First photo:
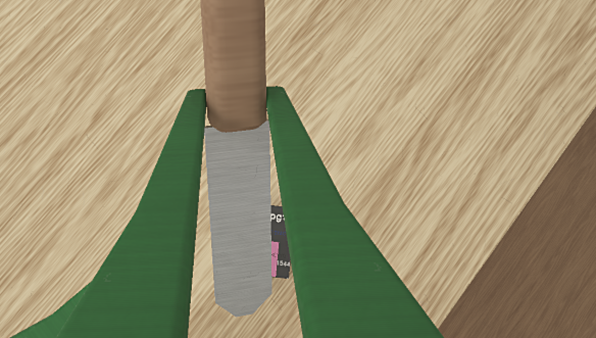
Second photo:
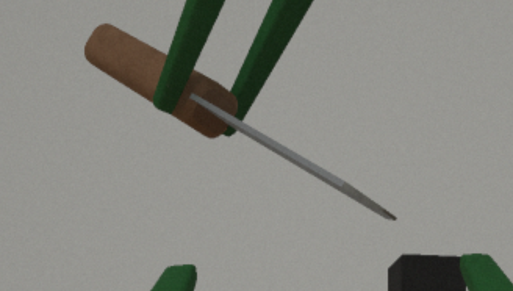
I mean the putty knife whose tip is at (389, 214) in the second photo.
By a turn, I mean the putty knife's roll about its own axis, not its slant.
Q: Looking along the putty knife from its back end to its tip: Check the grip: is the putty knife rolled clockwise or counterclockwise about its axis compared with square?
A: Counterclockwise
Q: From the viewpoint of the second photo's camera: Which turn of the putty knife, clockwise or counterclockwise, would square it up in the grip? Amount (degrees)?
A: Counterclockwise, 10 degrees
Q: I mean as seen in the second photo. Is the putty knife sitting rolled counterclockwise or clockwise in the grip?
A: Clockwise
